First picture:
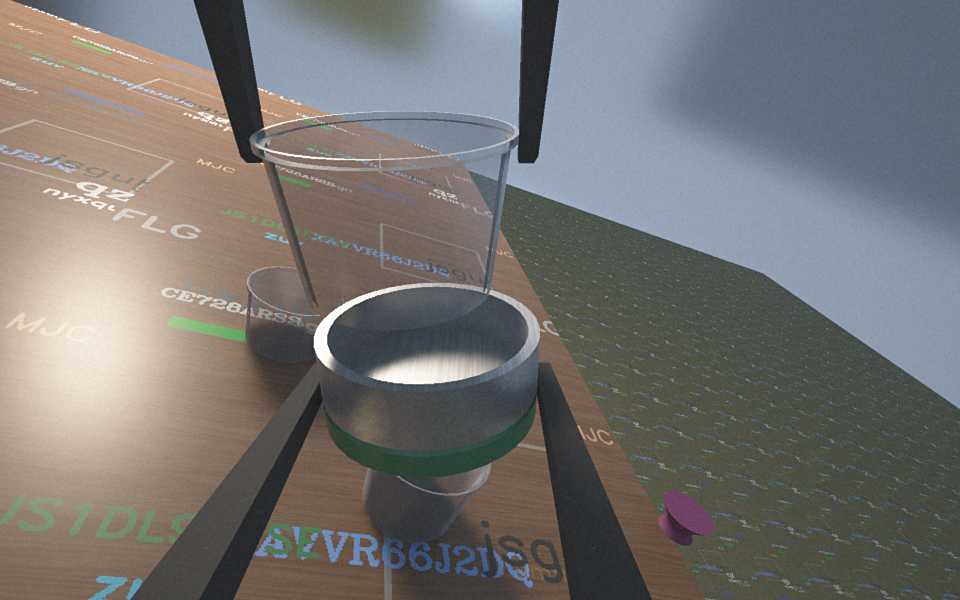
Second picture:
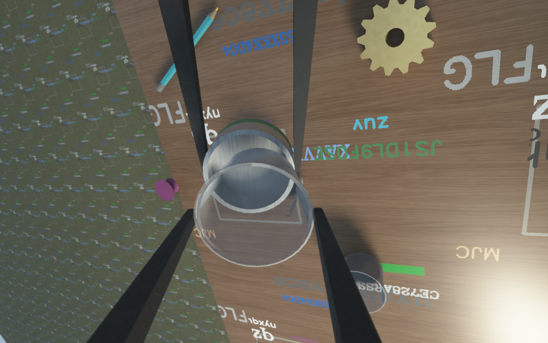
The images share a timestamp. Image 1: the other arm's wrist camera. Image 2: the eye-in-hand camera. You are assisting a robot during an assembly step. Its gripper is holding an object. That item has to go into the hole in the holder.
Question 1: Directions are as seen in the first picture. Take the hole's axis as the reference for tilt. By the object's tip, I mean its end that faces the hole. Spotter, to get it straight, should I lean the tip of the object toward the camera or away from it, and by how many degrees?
Toward the camera, 2°
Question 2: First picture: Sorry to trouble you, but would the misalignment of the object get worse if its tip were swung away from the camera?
Yes
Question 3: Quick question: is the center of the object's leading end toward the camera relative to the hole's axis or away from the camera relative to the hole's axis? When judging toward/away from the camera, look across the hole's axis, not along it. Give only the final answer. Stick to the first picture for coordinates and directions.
Away
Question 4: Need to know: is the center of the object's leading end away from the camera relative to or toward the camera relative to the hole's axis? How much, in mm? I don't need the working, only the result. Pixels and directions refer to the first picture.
Away, 2.8 mm
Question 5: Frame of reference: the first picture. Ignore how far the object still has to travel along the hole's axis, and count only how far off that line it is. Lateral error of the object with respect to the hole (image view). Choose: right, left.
Left
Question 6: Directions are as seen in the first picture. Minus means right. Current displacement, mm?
6.8 mm
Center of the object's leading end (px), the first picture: (400, 283)
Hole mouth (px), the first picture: (428, 327)
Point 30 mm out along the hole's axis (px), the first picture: (423, 220)
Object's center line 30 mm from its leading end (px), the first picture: (392, 171)
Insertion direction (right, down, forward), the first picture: [0.00, 0.90, 0.43]
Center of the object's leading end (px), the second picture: (258, 184)
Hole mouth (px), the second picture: (248, 174)
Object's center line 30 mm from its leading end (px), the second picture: (255, 209)
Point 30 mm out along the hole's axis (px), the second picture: (244, 197)
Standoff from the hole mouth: 12.0 mm
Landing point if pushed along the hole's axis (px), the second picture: (260, 176)
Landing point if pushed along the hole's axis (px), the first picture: (403, 323)
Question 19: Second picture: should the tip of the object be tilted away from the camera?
no
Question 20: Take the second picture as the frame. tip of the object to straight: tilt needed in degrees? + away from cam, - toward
-2°
